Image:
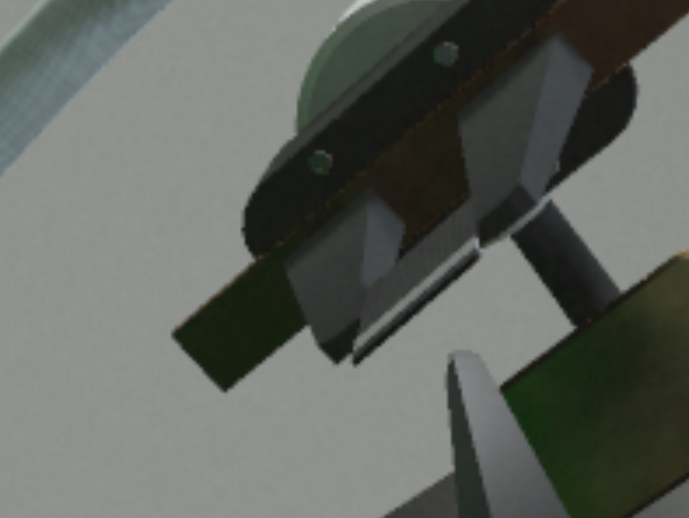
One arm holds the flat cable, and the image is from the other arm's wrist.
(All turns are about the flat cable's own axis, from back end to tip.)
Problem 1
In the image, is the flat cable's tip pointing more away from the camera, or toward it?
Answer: toward
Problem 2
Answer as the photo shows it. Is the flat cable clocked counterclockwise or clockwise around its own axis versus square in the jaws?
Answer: counterclockwise
